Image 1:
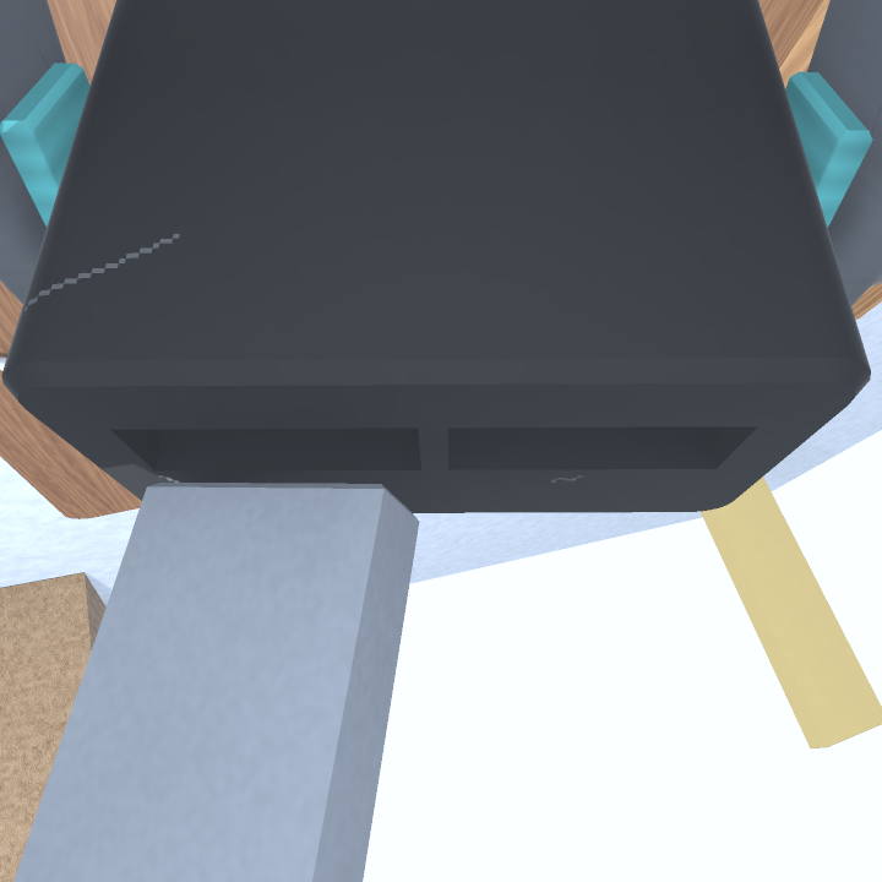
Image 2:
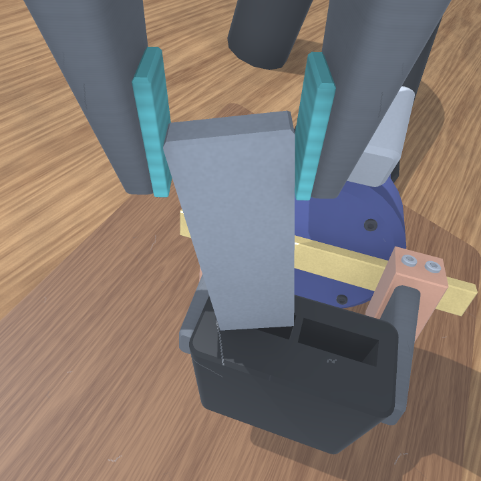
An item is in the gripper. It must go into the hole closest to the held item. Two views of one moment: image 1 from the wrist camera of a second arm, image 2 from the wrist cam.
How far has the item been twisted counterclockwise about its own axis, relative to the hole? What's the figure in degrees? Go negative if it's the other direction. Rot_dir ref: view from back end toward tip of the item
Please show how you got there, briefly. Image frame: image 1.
Across its tip, its midline runs from (183, 494) to (396, 497)
Matched to the hole, that would run from (163, 480) to (405, 512)
So it's rolled about 19° counterclockwise
Answer: 19

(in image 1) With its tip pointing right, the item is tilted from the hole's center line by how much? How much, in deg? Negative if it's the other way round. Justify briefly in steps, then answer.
Tip at (283, 496)
20 mm back along its center line: (205, 809)
If it were straight, that would be at (251, 812)
The difference has a component of 46.6 px left
At about 17.4 px/mm, that's 46.6 / 17.4 = 2.7 mm
Its back end leans asin(2.7 / 20) = 8° that way, so its tip points right
Answer: 8

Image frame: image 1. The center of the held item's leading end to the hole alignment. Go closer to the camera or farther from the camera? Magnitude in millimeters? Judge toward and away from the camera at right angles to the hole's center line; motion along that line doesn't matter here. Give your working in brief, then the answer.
Image 1: tip at (283, 496), hole at (277, 451)
Image 2: tip at (256, 318), hole at (257, 316)
Let g be the gap along the axis, d the offset away from image 1's camera, and s the offset to the right in image 1
s ≈ 0.7 mm
In image 1 it looks 3.2 mm out along the axis: 0.92 g + 0.38 d = 3.2
In image 2 it looks -0.6 mm out along the axis: 0.46 g - 0.81 d - 0.37 s = -0.6
Solving: g = 2.7 mm, d = 1.9 mm
Answer: closer, 1.9 mm
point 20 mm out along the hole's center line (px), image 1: (243, 764)
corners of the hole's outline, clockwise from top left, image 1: (110, 429), (417, 428), (421, 470), (155, 471)
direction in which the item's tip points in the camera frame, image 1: [0.14, -0.90, 0.41]
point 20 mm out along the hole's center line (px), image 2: (262, 276)
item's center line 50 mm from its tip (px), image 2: (233, 165)
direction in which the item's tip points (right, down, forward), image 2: [0.11, 0.66, 0.75]
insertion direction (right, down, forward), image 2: [-0.02, 0.62, 0.78]
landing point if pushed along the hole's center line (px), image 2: (256, 323)
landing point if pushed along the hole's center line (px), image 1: (286, 462)

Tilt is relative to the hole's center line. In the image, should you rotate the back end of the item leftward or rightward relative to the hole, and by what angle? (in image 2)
Rightward, 8°

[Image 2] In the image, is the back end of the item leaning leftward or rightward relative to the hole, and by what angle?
Leftward, 8°
